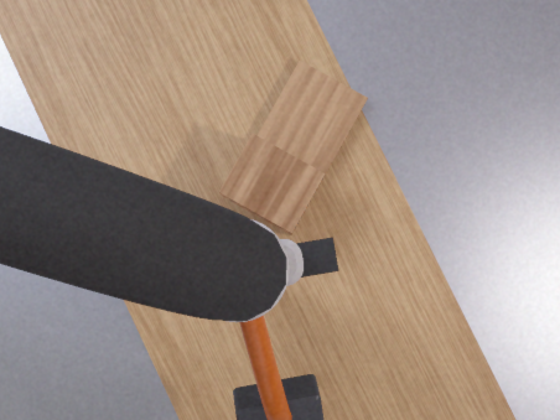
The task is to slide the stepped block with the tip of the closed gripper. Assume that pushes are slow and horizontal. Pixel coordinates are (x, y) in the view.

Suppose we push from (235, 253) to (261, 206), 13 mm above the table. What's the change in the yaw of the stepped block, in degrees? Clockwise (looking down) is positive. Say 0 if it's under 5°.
0

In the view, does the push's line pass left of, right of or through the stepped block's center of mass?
Through it

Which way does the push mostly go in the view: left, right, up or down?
up
